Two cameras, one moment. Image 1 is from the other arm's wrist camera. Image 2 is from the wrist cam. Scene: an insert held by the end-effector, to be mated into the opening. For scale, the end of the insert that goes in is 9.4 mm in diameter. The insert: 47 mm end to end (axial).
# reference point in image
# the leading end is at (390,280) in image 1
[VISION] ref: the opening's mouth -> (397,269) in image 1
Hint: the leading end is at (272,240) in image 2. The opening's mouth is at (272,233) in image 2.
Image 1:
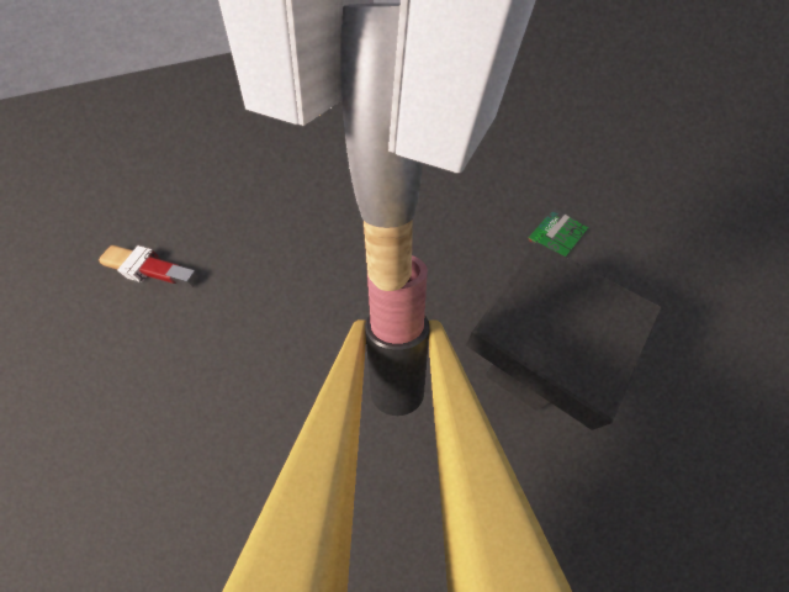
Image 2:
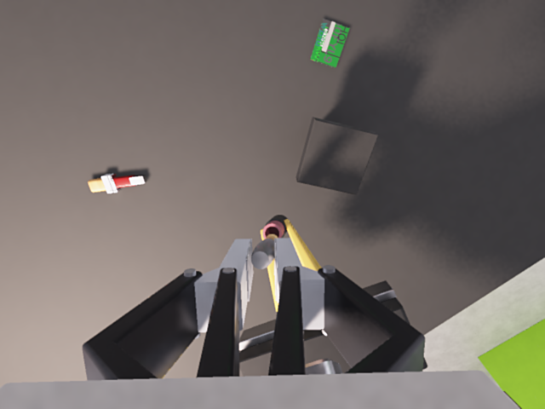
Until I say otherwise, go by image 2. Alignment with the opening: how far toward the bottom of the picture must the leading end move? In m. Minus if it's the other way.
-0.0046

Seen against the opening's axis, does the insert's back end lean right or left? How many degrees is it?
0.1° right

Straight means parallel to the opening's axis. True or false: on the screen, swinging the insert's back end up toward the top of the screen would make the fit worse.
False

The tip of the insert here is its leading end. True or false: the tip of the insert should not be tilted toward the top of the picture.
True

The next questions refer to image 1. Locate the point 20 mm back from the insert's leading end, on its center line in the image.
(387,195)

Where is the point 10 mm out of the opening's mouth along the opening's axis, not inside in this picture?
(397,231)

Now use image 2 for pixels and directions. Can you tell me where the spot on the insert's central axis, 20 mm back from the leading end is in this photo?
(267,247)

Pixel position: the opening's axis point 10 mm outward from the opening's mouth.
(269,236)

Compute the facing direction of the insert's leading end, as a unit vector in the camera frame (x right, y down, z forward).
[0.14, -0.11, 0.98]

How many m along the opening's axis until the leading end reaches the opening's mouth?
0.0003 m

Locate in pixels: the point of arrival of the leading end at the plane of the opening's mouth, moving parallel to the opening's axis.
(272,239)

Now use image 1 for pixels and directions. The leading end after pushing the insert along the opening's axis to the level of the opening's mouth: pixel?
(390,281)

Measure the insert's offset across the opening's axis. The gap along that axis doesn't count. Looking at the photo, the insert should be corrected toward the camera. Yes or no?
No

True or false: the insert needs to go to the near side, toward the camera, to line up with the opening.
False
